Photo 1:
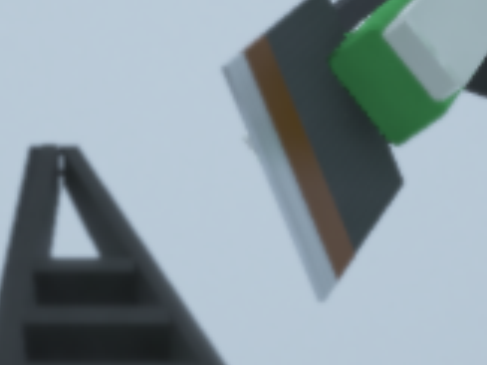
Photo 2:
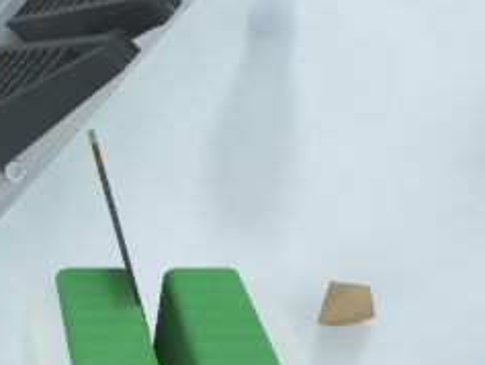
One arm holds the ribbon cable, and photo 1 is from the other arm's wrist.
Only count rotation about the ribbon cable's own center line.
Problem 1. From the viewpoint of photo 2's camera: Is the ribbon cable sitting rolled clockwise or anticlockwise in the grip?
Anticlockwise
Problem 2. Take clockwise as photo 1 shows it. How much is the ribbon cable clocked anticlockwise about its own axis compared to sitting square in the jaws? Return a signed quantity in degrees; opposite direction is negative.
-19
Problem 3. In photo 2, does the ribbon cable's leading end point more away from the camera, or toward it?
Away
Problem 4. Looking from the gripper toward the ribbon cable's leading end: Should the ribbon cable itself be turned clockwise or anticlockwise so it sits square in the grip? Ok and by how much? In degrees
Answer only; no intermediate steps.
19 deg clockwise
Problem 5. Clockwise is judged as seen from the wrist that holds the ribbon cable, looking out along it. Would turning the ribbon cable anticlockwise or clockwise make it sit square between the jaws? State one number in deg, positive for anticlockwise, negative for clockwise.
-19
